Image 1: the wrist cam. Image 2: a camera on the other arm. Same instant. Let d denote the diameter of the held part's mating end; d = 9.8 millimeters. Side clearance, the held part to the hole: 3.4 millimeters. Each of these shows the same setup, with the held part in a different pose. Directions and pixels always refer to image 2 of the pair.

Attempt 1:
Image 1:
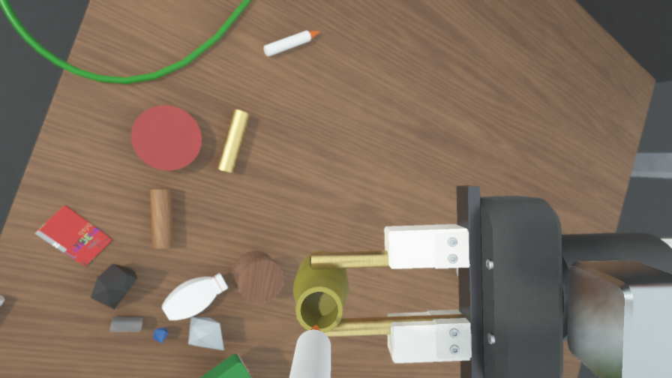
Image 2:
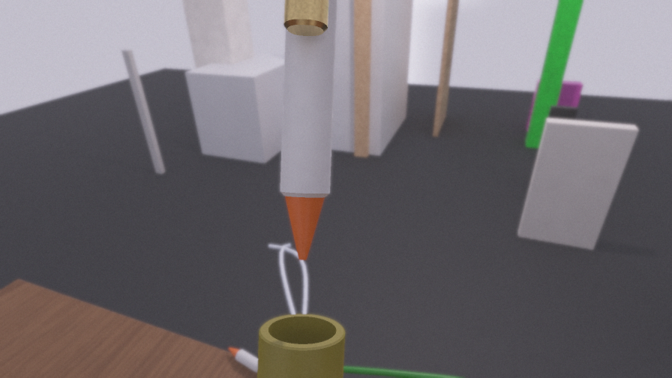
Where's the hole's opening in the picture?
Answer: (302, 329)

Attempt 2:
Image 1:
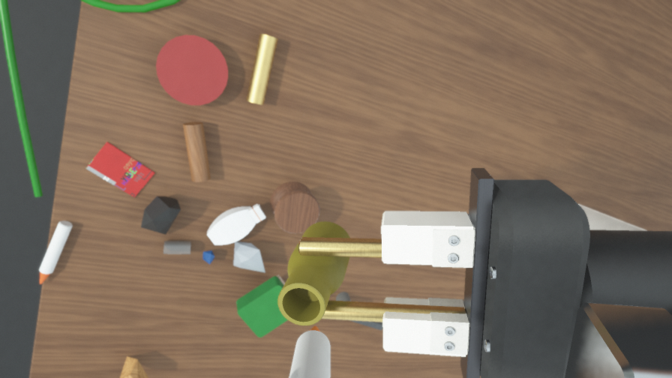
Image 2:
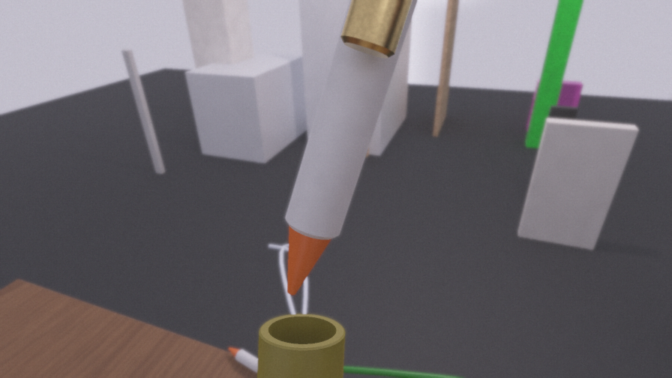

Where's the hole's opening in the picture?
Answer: (302, 329)

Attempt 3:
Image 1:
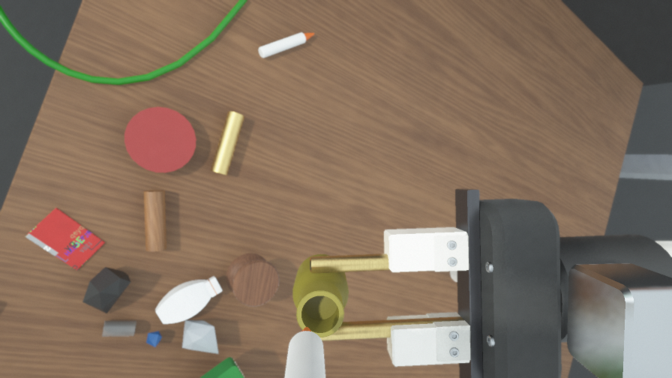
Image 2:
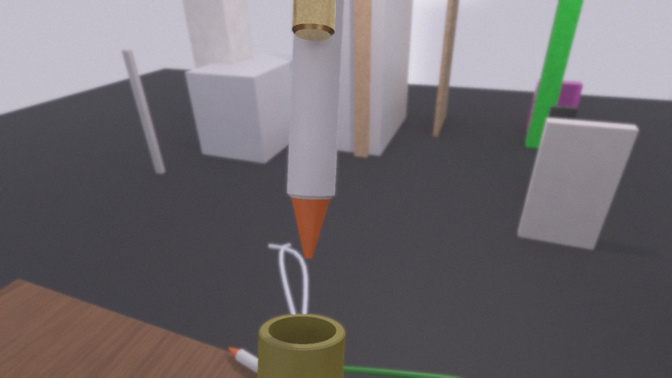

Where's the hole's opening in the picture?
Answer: (302, 329)

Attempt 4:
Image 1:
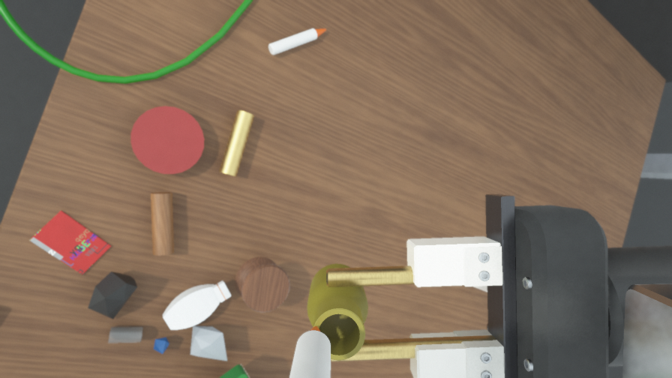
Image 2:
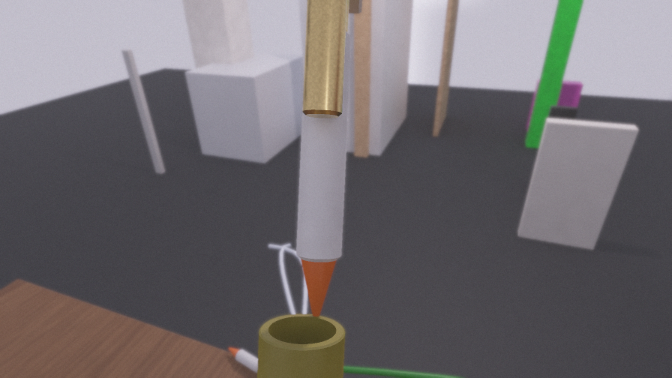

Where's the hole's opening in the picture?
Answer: (302, 329)

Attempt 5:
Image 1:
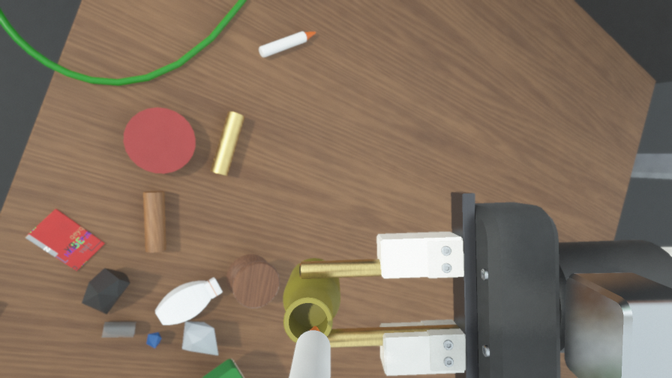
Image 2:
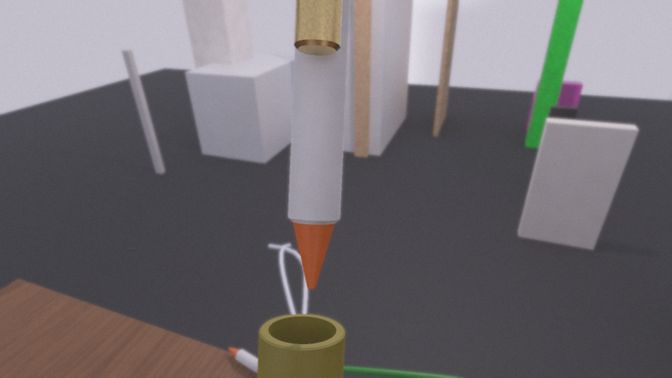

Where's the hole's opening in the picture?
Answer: (302, 329)
